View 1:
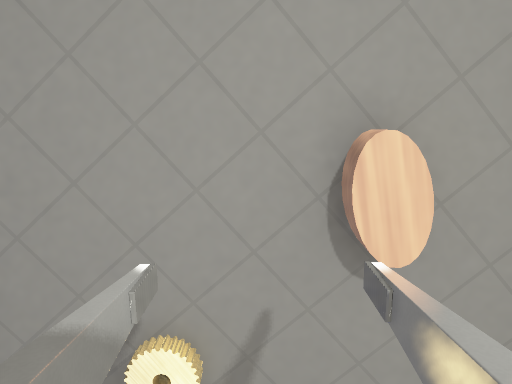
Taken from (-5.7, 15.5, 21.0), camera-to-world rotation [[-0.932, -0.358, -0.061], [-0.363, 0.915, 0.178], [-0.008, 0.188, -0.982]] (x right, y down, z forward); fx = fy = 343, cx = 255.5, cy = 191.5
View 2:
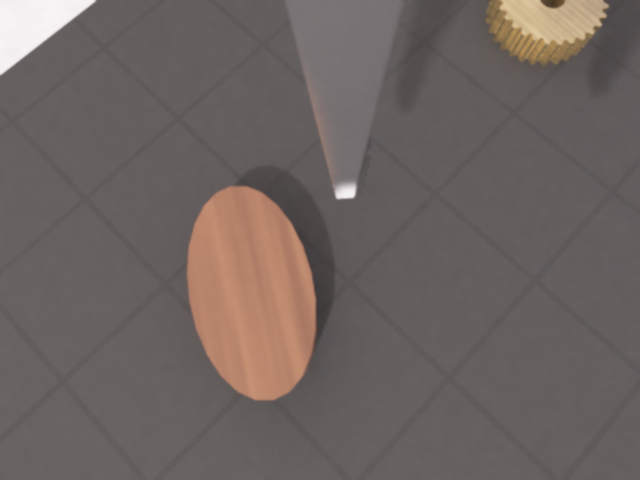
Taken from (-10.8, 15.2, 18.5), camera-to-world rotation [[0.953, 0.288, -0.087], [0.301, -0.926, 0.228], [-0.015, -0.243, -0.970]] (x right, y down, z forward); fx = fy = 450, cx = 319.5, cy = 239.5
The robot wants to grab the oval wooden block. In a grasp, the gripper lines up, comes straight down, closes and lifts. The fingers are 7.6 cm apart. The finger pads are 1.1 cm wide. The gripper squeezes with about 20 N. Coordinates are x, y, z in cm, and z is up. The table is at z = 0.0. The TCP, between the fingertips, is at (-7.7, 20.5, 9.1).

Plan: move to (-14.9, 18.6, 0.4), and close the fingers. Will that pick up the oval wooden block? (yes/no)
yes
